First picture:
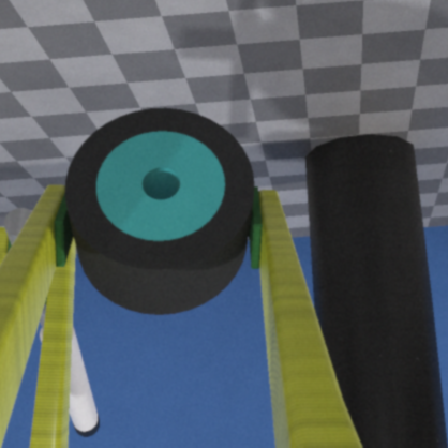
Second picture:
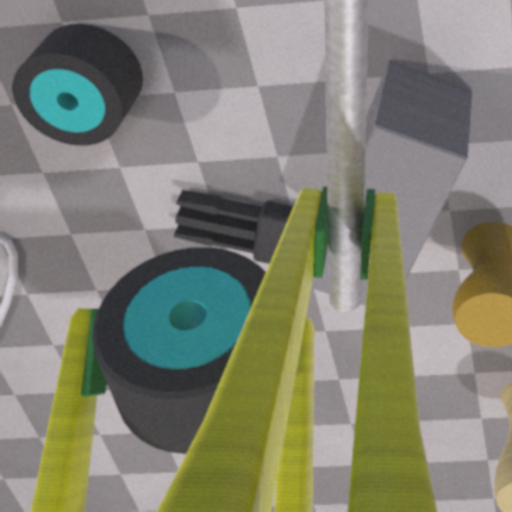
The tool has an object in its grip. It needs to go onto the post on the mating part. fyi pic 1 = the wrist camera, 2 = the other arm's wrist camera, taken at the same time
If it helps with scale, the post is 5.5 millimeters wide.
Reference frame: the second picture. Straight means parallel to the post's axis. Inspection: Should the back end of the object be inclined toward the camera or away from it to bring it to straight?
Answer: The back end should be inclined 3° toward the camera.
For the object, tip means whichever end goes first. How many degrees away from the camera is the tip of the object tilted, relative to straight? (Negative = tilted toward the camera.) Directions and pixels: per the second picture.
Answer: -3°
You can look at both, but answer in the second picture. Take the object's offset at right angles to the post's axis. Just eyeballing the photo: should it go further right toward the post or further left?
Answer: It should go further right.
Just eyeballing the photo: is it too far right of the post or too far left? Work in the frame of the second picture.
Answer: It's too far left.
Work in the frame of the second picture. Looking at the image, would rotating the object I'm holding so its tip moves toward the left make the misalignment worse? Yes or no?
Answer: Yes
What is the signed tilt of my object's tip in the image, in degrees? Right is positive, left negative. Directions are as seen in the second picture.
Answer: -2°
